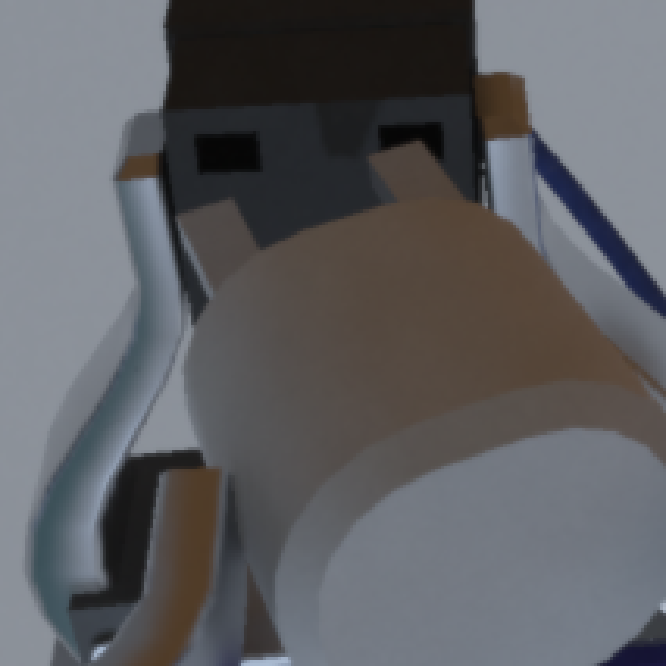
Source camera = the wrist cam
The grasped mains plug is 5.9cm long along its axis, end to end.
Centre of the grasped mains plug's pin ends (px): (317, 261)
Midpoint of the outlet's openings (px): (326, 216)
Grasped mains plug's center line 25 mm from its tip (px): (385, 377)
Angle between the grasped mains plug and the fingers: 18.2°
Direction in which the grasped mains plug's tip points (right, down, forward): [-0.33, -0.47, 0.81]
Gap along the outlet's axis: 17.3 mm
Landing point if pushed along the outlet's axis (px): (321, 184)
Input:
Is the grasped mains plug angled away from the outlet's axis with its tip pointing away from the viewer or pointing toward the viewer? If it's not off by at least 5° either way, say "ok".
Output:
ok
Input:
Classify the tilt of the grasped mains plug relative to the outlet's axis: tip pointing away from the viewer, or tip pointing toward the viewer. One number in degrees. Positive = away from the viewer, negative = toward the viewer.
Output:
3.8
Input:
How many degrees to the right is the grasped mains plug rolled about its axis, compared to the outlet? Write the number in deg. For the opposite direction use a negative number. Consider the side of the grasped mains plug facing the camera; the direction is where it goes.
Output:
-5.7
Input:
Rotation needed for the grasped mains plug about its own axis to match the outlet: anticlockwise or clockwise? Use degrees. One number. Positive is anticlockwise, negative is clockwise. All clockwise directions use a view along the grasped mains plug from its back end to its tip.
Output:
-5.7
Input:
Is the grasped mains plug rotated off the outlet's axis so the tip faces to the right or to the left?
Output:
Left
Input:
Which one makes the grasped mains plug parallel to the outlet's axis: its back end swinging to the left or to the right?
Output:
Left
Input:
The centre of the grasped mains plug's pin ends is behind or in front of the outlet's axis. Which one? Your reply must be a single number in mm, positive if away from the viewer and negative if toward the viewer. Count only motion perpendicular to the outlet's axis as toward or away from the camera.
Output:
-4.5
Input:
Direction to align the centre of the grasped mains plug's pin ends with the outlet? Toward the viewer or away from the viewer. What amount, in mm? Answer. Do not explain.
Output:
4.5 mm away
